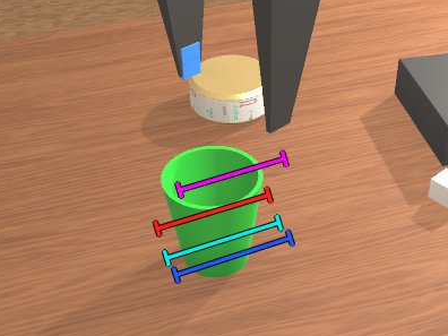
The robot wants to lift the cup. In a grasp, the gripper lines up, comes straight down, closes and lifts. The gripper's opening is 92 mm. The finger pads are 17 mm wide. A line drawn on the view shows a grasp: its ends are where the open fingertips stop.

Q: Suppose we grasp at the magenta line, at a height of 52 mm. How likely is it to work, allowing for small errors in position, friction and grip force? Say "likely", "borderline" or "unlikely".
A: unlikely
